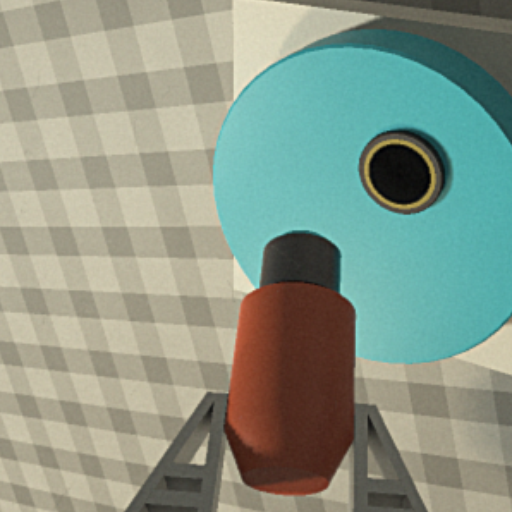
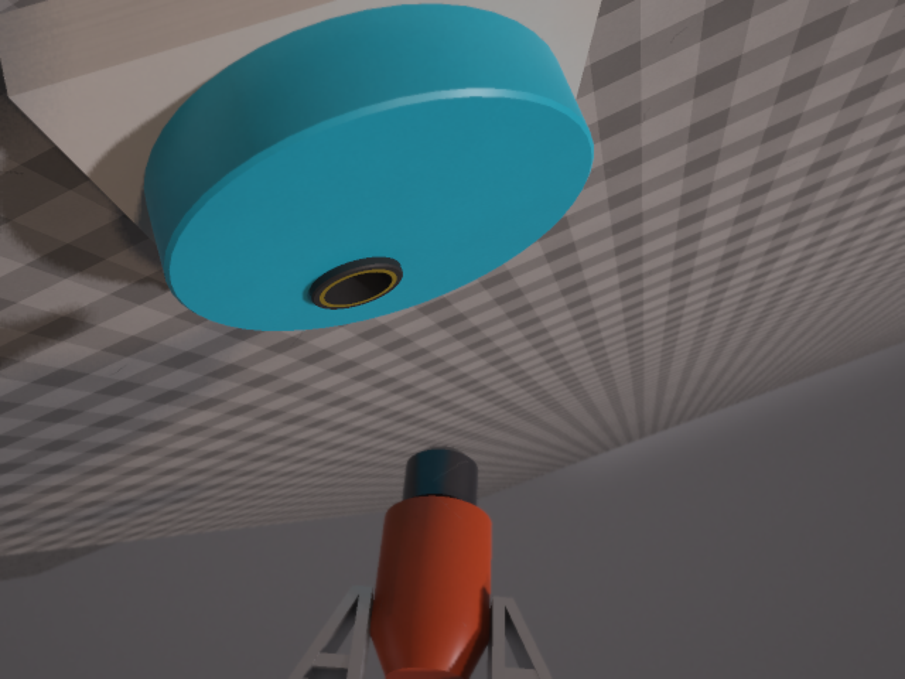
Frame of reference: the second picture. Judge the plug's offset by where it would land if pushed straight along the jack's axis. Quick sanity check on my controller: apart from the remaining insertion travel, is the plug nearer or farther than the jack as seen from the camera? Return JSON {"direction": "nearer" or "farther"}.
{"direction": "farther"}
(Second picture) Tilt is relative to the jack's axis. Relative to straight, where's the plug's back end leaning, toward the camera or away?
It's leaning toward the camera.
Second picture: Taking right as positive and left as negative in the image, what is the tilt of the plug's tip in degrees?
20.1°
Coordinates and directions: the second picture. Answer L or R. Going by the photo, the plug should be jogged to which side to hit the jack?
L
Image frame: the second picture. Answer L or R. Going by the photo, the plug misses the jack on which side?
R
